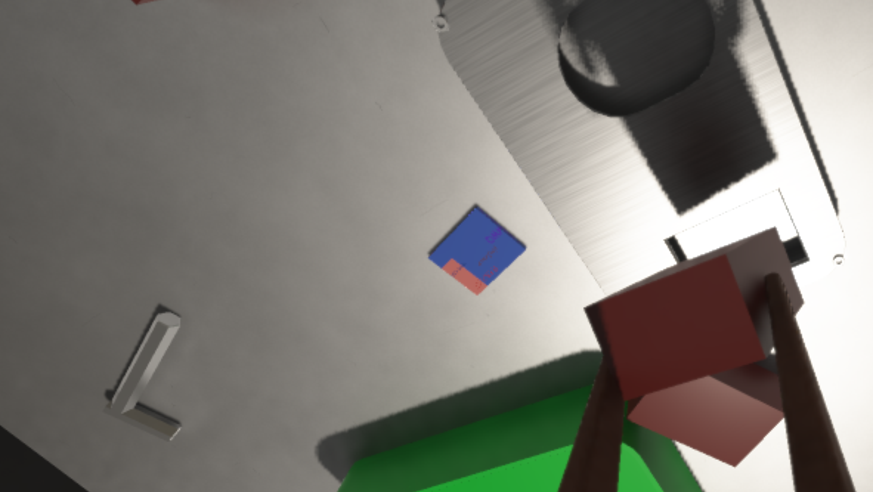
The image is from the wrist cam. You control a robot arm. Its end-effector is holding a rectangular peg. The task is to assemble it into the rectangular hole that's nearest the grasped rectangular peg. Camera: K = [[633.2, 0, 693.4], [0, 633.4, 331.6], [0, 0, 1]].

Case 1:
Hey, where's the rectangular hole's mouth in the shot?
(737, 250)
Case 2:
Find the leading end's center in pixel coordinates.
(733, 284)
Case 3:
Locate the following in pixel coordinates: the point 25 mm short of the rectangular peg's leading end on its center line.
(710, 302)
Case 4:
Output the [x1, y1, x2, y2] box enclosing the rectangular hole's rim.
[666, 191, 807, 303]
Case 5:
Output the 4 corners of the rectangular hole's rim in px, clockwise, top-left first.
(666, 240), (777, 191), (807, 259), (702, 303)
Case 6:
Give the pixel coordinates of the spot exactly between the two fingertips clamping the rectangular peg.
(693, 313)
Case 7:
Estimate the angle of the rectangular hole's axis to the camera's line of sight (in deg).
28.7
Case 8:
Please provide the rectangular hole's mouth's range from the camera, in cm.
23.9 cm
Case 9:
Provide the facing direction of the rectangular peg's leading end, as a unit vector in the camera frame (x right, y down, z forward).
[0.31, -0.26, 0.91]
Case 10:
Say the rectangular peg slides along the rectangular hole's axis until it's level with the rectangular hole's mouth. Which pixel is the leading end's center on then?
(727, 230)
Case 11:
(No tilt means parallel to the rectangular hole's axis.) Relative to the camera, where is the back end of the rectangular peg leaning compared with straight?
Toward the camera
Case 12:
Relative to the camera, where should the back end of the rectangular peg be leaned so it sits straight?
Away from the camera
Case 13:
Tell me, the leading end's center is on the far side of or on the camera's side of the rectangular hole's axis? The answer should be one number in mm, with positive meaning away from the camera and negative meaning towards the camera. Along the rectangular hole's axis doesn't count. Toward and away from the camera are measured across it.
-8.8
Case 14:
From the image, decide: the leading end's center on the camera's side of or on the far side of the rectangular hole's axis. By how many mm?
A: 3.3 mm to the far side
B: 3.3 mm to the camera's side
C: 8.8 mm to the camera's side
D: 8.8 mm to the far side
C
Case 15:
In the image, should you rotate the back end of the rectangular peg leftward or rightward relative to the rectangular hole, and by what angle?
Rightward, 15.6°
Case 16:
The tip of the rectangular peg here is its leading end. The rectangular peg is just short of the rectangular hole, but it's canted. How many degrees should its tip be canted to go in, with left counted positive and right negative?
+15.6°
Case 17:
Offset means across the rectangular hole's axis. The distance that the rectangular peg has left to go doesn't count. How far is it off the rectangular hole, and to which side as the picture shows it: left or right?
2.8 mm to the left
